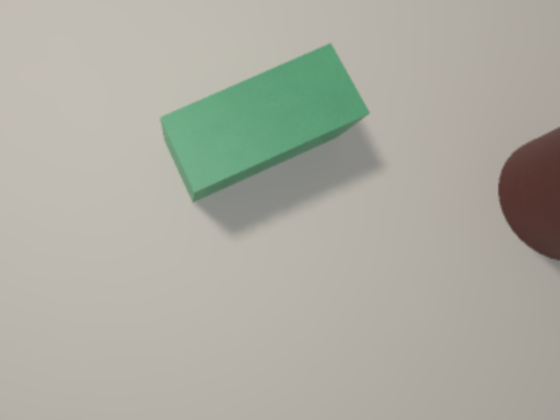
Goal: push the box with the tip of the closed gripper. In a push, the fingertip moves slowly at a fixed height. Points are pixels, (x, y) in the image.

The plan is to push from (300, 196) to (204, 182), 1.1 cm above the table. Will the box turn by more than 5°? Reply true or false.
true
